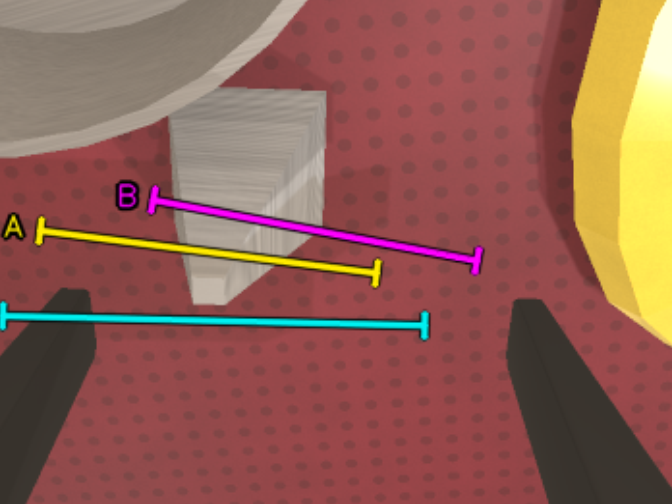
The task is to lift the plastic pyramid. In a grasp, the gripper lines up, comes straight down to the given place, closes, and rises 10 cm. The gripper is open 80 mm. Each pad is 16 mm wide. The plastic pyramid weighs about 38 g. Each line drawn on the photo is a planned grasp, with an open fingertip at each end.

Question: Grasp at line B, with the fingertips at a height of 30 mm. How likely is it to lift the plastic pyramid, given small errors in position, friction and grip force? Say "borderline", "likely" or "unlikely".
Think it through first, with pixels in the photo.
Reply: Open fingertips: [153, 200] and [476, 260]
Way in: clear.
The fingers overlap it by 26 mm from their tips.
Width at the pads: 23 mm
Once gripped, the pads press on it about 20° from head-on.
Weight: about 38 g
Center of mass: [238, 189], 1 mm horizontally from the middle of where it's gripped
The pads can hold that.
Answer: likely
